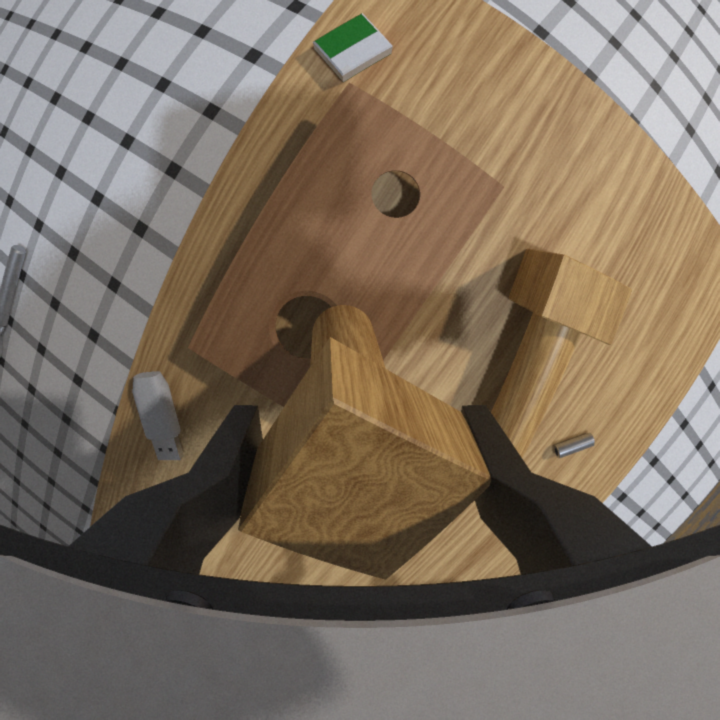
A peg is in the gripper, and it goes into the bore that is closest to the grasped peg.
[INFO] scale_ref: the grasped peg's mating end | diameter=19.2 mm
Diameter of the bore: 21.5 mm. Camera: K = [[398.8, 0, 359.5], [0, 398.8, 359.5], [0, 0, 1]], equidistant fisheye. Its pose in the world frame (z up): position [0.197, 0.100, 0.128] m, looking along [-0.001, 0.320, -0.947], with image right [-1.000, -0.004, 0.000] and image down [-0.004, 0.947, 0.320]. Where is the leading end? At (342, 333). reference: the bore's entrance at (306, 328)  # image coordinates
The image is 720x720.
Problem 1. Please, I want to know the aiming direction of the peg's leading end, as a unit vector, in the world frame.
[0.08, -0.12, -0.99]

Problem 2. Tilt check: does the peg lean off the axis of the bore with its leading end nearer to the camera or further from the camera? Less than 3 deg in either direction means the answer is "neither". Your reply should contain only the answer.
nearer

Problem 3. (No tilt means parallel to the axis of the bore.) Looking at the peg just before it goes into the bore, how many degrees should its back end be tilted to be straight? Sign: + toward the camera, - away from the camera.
+5°

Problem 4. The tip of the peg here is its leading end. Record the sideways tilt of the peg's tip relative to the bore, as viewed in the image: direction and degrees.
Left, 7°

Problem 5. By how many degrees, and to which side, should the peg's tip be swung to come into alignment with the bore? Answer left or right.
7 degrees, right

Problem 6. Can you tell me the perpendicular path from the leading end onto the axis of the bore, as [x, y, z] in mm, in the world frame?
[11.8, -1.0, 0.0]
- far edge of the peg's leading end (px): (333, 360)
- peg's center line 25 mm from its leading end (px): (347, 369)
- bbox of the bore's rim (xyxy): [274, 296, 339, 360]
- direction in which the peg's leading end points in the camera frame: [-0.08, -0.43, 0.90]
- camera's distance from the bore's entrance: 13.0 cm
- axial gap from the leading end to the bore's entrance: 3 mm
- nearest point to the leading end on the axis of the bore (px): (305, 331)
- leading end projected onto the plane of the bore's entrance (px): (343, 331)
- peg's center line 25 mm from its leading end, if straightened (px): (338, 359)
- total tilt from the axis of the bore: 8 deg
